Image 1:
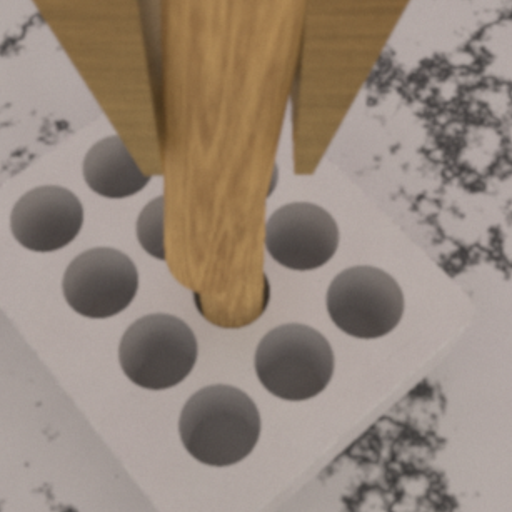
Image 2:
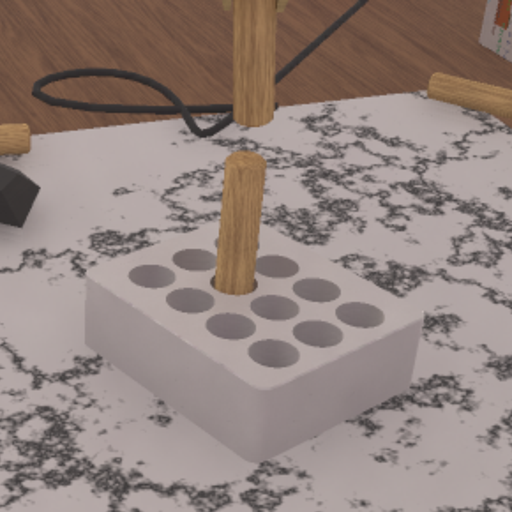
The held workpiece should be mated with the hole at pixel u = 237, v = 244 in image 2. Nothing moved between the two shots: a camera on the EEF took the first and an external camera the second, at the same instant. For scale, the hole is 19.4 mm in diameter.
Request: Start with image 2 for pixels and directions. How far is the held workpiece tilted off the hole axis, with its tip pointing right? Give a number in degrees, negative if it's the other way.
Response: 5
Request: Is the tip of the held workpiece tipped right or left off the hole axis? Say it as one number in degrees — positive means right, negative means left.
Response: 5
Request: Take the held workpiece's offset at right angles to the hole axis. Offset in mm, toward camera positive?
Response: 17.0 mm
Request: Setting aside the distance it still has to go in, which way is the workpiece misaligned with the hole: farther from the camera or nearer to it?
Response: Nearer
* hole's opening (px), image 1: [219, 424]
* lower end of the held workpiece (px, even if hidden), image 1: [208, 255]
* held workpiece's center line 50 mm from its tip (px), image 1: [223, 107]
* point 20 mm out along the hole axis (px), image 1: [216, 405]
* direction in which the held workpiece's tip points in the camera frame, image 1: [-0.06, 0.41, 0.91]
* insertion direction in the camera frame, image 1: [0.02, 0.41, 0.91]
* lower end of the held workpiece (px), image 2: [253, 120]
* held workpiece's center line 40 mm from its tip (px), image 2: [254, 16]
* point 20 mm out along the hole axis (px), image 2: [241, 201]
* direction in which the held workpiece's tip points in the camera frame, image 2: [0.05, 0.81, 0.59]
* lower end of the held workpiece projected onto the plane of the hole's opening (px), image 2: [239, 264]
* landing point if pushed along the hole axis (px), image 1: [220, 353]
